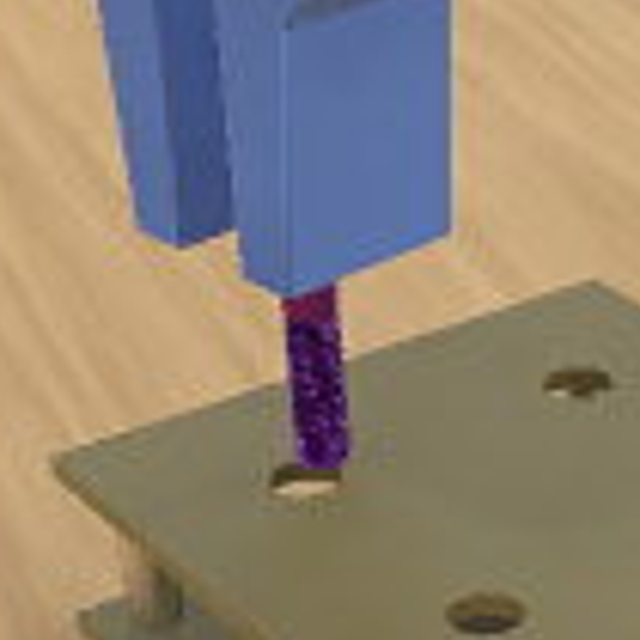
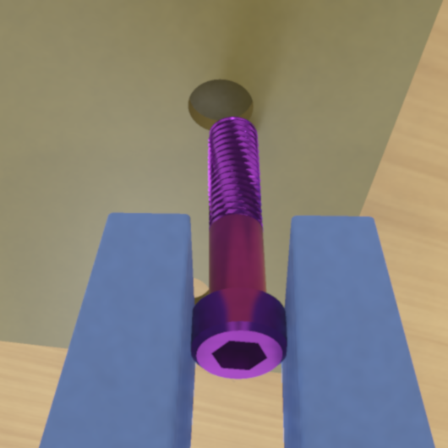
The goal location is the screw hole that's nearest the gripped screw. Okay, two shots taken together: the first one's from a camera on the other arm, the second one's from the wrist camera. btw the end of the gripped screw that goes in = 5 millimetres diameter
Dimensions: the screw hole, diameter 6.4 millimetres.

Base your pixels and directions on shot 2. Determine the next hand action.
Swing the gripped screw's rear end 2 degrees left and 2 degrees to the near side, pivoting on its tip. Move the gripped screw 1.3 mm left and 3.2 mm to the near side. Then slide it straight in.
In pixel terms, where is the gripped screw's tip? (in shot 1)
(324,457)
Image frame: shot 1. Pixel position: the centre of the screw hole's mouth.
(305,478)
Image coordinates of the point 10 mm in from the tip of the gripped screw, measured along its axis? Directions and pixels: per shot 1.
(314,348)
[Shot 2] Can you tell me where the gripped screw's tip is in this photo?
(233,134)
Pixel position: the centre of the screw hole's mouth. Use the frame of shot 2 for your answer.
(220,106)
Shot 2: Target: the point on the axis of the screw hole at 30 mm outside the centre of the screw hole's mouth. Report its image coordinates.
(209,358)
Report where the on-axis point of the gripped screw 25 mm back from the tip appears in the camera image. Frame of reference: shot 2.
(239,341)
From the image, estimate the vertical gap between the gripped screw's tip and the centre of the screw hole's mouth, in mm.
0.3 mm
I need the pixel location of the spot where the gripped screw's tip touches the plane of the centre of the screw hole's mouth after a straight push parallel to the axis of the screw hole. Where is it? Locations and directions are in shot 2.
(233,132)
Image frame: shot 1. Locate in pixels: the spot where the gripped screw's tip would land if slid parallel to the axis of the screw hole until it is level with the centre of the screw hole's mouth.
(324,460)
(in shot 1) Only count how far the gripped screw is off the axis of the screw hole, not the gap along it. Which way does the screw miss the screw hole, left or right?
right
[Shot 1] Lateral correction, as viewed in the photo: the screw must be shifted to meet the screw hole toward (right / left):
Left
